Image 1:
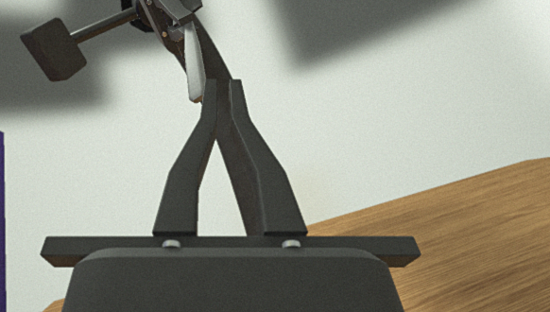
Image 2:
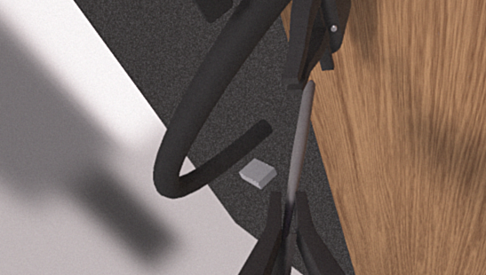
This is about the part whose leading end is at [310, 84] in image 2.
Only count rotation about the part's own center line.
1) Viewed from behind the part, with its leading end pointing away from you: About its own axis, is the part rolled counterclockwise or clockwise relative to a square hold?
Clockwise

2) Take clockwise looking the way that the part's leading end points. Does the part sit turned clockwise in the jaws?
Yes

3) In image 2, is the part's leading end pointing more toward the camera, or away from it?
Away

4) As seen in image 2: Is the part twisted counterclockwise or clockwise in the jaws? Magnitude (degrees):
17 degrees clockwise
